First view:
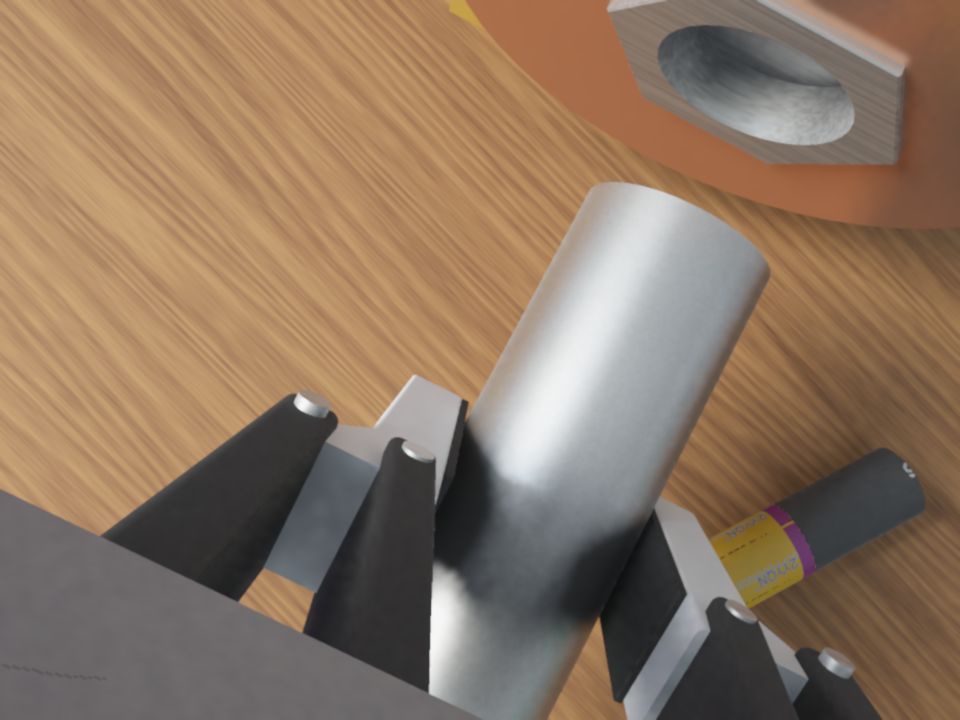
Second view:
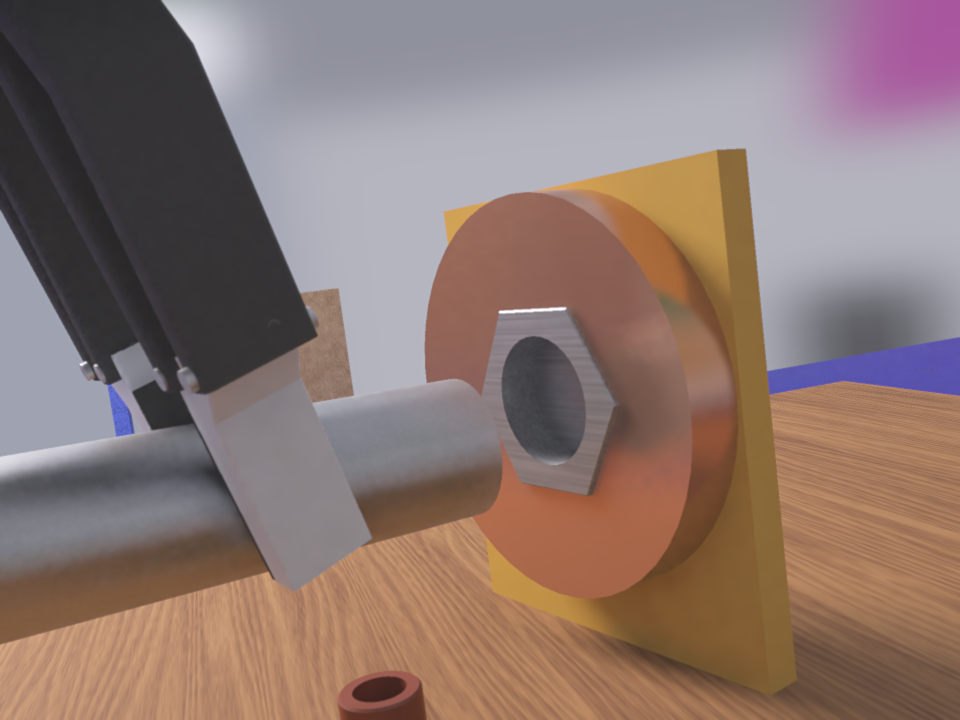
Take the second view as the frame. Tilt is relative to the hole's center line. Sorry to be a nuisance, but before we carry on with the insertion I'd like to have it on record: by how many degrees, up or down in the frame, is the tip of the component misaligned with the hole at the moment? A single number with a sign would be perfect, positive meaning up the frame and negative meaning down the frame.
-2°
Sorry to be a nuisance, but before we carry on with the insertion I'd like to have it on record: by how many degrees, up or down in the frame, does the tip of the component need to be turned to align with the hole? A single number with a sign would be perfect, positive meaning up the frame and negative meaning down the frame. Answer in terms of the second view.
+2°
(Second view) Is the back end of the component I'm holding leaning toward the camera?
No.
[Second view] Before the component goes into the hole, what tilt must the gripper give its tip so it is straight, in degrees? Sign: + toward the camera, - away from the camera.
-2°
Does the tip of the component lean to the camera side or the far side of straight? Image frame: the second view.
It leans to the camera side, by 2°.
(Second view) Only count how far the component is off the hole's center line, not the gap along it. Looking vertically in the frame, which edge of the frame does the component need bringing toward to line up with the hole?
The top edge
